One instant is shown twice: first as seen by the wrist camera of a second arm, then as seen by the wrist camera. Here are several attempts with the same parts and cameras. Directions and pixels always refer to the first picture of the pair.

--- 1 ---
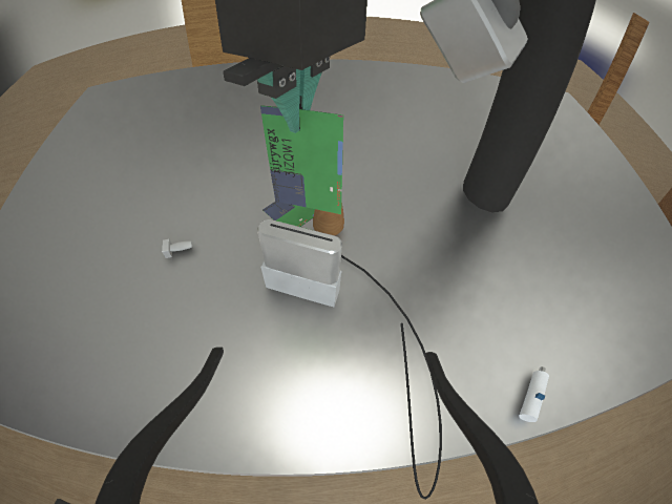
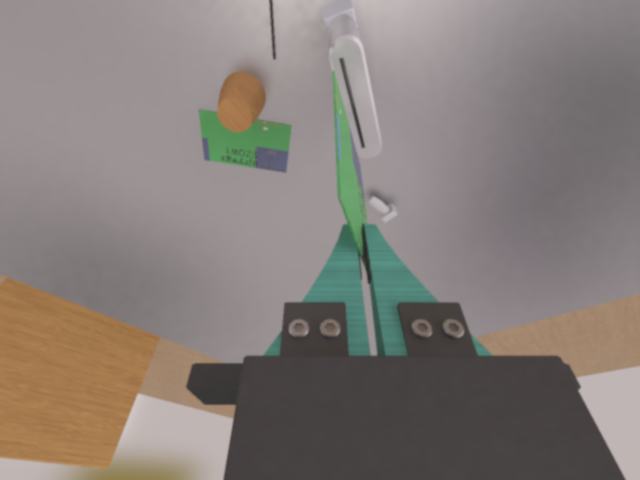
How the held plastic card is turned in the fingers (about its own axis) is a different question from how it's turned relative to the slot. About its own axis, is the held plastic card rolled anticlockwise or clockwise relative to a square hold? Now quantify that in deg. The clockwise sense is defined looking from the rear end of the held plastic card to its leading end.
anticlockwise, 18°
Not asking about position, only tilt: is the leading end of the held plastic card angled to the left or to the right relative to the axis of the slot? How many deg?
right, 2°
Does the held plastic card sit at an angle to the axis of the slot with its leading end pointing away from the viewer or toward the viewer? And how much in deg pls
toward, 2°
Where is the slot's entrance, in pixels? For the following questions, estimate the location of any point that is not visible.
(300, 232)
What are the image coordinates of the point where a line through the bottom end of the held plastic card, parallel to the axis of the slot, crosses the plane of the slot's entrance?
(308, 230)

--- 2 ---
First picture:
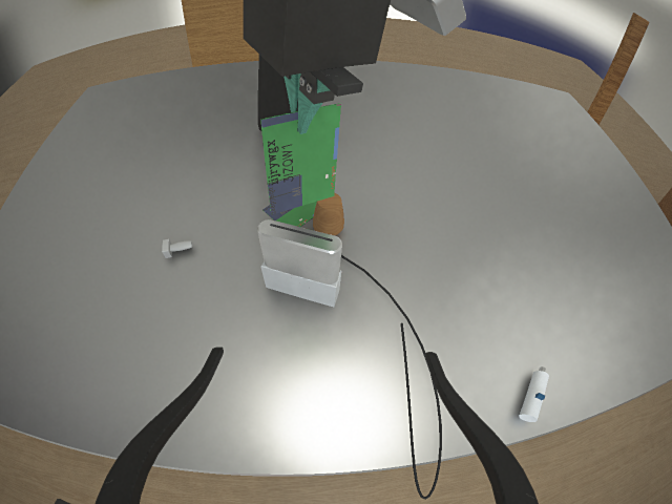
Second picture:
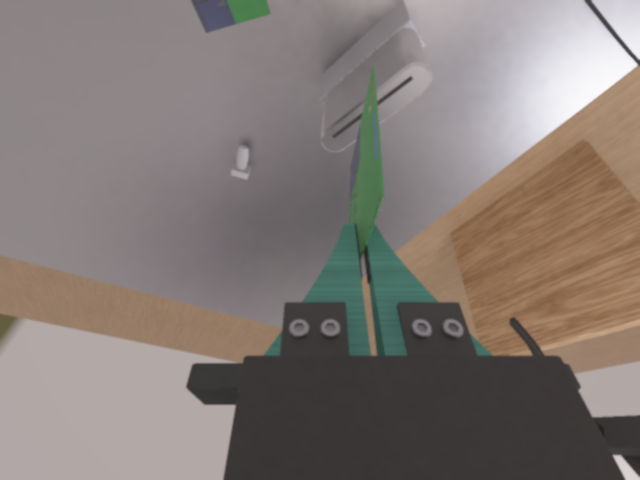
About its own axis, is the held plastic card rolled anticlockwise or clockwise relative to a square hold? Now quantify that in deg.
clockwise, 6°
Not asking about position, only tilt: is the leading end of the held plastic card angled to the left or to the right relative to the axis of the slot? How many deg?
left, 1°
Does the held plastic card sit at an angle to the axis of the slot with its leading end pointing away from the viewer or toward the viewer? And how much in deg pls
toward, 1°
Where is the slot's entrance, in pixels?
(300, 232)
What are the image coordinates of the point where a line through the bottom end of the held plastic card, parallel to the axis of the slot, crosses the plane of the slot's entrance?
(304, 224)
